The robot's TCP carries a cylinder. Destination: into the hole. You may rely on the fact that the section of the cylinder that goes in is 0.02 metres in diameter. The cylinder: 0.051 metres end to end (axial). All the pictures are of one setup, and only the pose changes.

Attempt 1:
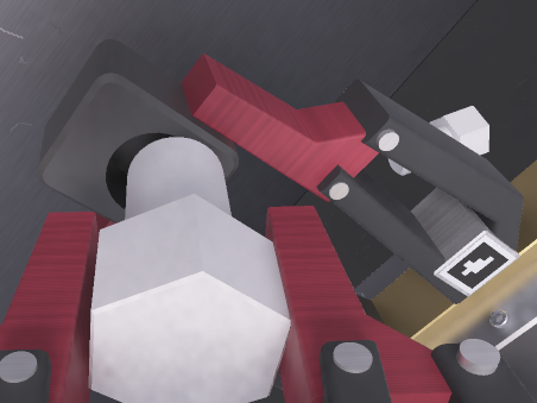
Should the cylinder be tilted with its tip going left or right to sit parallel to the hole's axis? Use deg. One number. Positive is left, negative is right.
3

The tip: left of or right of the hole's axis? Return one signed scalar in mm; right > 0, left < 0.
4.3

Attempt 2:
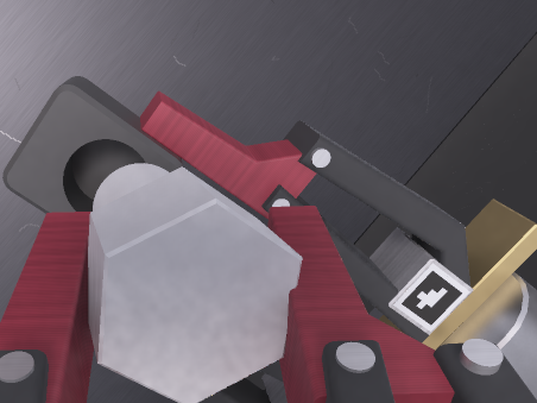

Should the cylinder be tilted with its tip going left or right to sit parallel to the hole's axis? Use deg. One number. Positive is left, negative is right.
-11

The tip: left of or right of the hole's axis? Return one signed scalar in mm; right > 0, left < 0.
7.8

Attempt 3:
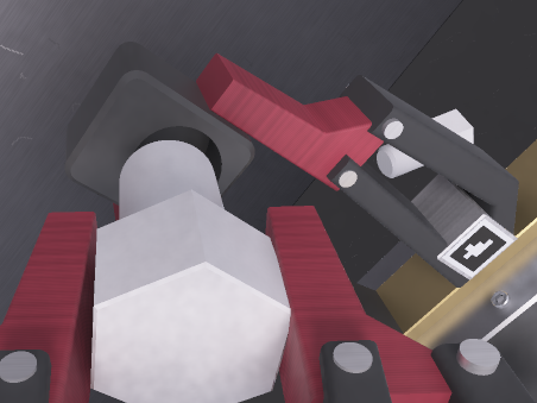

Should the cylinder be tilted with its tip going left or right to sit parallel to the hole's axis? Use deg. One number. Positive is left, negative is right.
3

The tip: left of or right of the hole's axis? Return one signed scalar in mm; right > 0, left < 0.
-2.5

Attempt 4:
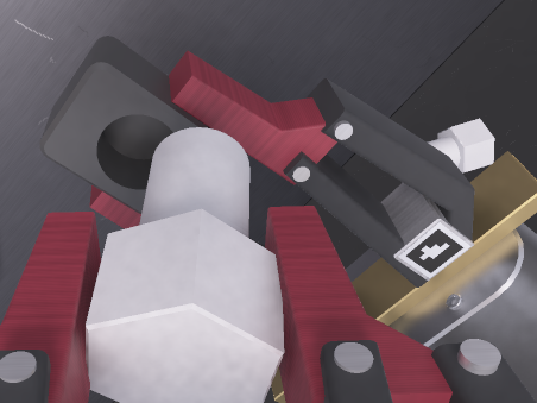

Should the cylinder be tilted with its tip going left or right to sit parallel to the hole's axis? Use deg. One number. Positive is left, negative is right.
6

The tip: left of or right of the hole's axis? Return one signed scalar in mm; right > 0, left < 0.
14.1

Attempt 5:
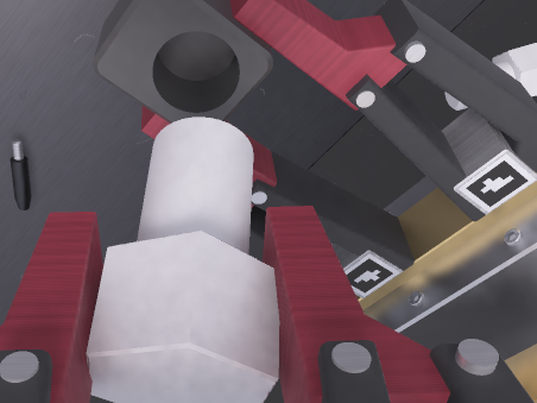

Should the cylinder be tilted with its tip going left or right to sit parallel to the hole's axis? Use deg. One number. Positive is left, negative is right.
4

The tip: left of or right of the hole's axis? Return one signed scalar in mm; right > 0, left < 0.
1.8

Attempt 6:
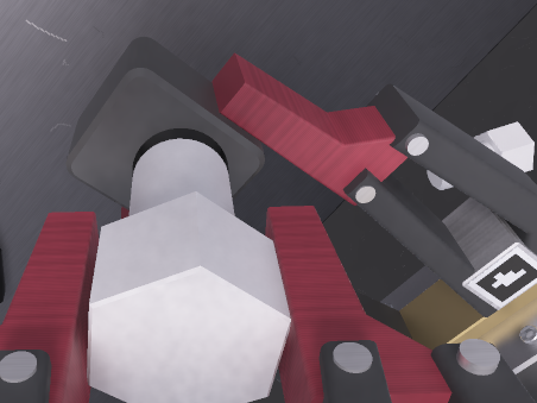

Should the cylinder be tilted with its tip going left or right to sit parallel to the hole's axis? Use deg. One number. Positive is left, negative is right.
0

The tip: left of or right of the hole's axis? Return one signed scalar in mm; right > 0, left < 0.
0.0

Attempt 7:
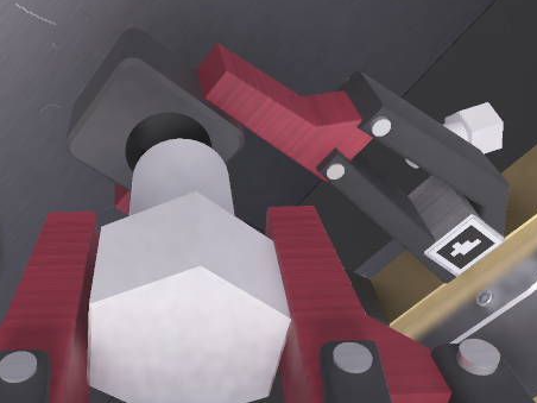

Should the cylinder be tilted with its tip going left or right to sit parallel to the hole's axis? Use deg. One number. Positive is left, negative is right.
1

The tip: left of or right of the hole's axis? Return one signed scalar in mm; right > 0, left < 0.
2.3

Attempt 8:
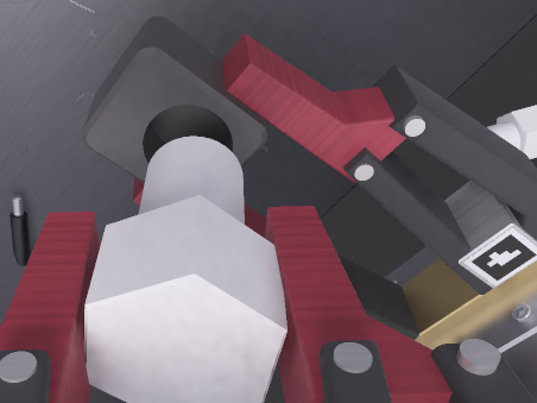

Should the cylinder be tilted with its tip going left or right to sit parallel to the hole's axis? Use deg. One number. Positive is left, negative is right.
1

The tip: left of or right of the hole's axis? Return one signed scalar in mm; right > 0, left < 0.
2.0
